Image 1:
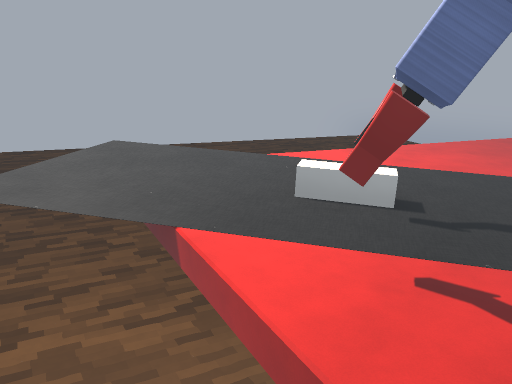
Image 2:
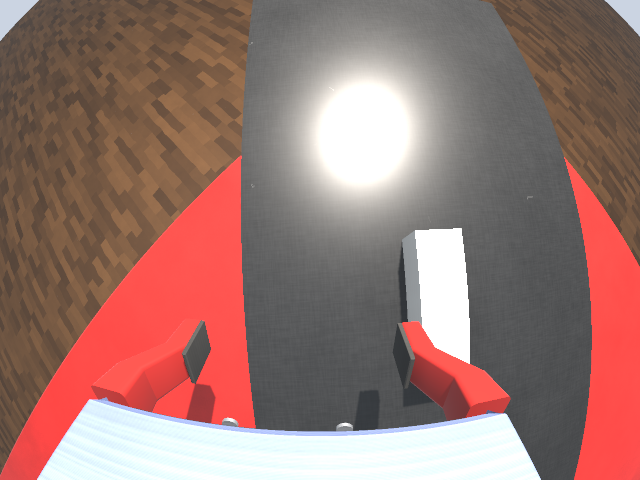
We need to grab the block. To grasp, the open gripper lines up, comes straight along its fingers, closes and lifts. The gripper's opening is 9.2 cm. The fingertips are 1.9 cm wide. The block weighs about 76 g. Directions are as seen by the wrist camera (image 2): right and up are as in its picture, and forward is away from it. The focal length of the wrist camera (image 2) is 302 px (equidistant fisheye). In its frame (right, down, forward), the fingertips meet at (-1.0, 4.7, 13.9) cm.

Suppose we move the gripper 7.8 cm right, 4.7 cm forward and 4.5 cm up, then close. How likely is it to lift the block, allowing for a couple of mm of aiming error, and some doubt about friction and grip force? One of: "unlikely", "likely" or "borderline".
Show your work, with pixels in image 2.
Open fingertips: (356, 243) and (487, 243)
Their height above the table: 1.6 cm
Way in: clear.
The fingers overlap it by 2.1 cm from their tips.
Width at the pads: 3.2 cm
Once gripped, the pads press on it head-on.
Weight: about 76 g
Center of mass: (436, 303)
The pads can hold that.
Answer: likely

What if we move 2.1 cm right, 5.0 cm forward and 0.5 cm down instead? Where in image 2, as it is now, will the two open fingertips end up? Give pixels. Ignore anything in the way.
(266, 320) and (407, 319)

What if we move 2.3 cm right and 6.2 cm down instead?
(259, 439) and (424, 435)
